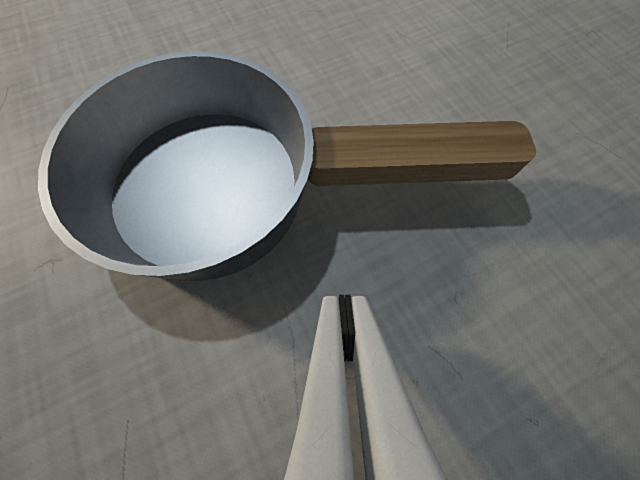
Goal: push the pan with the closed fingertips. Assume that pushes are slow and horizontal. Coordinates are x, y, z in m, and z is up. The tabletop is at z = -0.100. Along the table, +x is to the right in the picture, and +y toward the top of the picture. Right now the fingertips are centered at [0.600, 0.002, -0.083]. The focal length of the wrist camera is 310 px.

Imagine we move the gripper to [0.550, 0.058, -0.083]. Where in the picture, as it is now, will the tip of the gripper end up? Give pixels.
[232, 186]

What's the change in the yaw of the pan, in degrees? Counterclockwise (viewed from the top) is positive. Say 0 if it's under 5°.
0

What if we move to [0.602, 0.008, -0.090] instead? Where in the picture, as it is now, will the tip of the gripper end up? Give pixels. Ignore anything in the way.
[345, 295]
